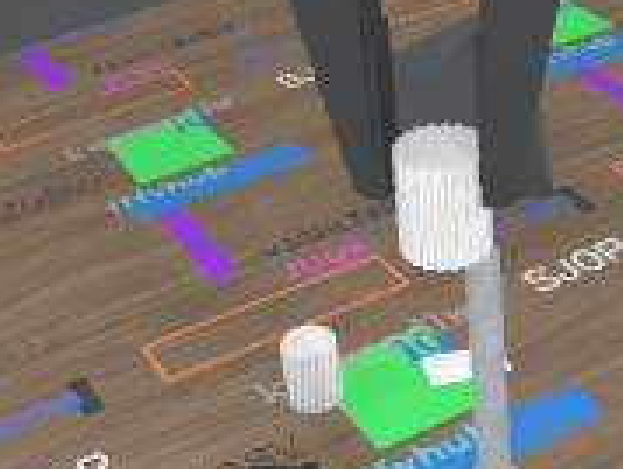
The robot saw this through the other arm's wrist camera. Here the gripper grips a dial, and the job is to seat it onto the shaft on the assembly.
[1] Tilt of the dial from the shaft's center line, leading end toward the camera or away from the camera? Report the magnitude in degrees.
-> 0 degrees

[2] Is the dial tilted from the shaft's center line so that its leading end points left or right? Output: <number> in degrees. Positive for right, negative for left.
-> 0
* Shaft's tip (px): (481, 247)
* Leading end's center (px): (446, 245)
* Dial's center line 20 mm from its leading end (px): (440, 157)
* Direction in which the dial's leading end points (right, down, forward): [0.00, 0.79, 0.61]
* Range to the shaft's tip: 27.4 cm

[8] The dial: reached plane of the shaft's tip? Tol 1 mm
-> Yes
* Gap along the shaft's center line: 0.3 mm
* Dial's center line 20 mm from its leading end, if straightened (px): (440, 157)
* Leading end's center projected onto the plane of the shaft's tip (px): (446, 246)
